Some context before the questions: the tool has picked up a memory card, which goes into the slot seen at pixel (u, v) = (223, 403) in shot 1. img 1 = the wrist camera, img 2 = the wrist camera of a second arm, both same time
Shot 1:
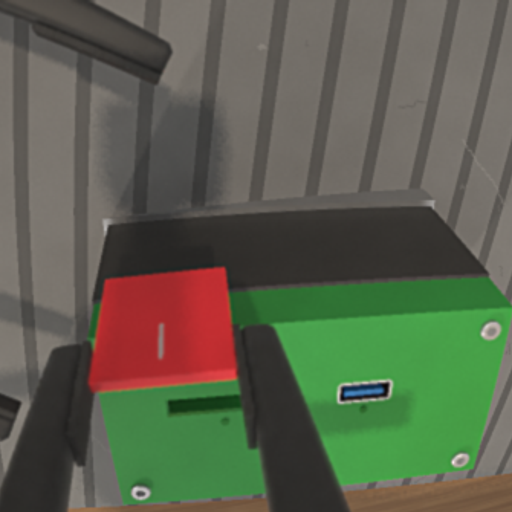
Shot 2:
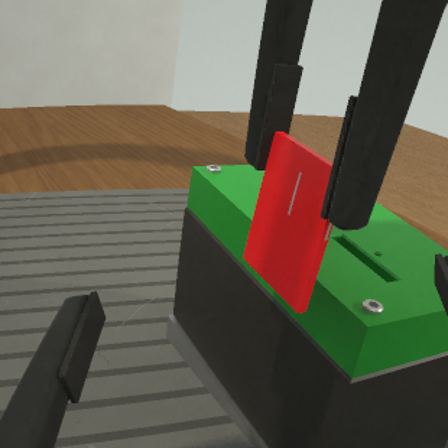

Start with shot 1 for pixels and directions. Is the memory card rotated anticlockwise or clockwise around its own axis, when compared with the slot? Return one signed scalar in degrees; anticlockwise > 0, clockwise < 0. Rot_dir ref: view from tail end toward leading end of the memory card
2

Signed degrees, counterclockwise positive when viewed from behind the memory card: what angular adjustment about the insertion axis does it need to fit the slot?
-2

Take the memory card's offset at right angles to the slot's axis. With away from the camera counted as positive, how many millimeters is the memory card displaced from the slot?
-35.4 mm

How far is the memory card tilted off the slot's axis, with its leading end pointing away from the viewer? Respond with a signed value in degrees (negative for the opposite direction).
-3

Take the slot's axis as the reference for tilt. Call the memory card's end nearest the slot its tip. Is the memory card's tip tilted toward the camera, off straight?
Yes.

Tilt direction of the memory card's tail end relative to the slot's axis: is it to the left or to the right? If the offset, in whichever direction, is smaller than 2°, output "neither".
neither
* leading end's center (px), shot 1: (165, 277)
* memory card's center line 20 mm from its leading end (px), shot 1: (163, 337)
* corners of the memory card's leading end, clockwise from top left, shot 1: (105, 279), (224, 267), (225, 275), (107, 288)
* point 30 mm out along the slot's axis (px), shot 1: (235, 498)
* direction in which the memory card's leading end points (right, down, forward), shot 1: [-0.08, -0.64, 0.77]
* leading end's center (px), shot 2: (272, 284)
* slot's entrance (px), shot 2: (363, 256)
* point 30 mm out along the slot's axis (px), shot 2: (392, 153)
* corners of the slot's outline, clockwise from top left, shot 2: (330, 235), (342, 234), (399, 279), (387, 281)
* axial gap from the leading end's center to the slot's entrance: 0.0021 m
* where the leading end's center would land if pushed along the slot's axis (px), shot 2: (270, 292)
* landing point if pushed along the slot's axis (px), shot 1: (165, 272)

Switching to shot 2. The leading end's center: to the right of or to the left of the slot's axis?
left

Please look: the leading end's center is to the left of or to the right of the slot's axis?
left
